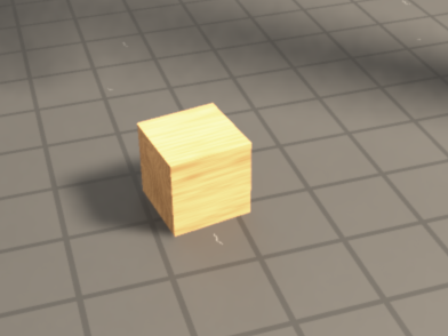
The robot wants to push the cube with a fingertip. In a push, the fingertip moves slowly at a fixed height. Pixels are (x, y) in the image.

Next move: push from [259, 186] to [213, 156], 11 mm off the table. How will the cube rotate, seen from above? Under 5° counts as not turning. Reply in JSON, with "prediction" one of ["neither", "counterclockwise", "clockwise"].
{"prediction": "counterclockwise"}
